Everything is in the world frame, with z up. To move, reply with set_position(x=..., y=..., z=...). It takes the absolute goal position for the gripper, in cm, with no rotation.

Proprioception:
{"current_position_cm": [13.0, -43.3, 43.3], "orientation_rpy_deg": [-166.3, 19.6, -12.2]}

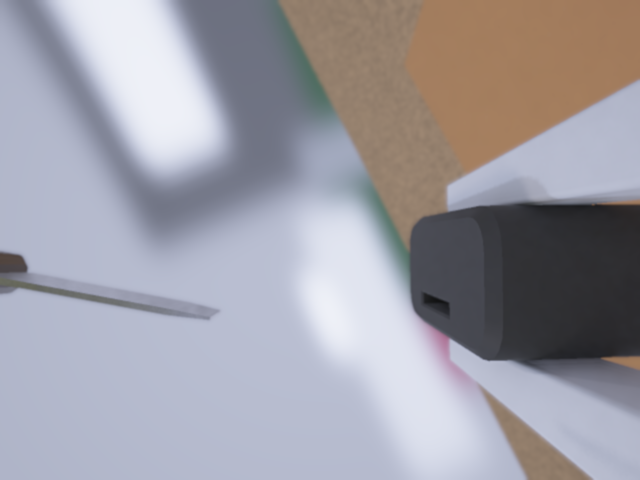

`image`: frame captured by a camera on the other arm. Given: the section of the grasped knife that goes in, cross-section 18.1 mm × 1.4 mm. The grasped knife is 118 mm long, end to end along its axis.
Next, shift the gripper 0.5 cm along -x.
set_position(x=12.5, y=-43.3, z=43.3)
